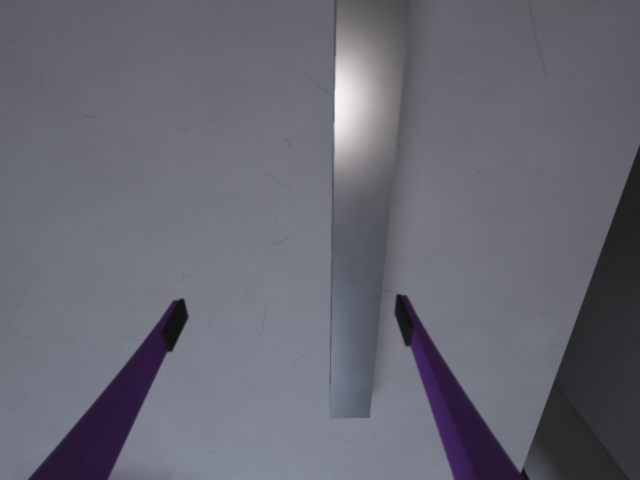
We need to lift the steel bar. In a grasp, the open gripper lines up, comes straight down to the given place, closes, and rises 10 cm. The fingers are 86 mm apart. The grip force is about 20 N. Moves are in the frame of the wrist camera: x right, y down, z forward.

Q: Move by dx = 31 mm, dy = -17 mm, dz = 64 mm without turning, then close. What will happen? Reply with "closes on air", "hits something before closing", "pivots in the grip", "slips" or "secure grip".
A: secure grip
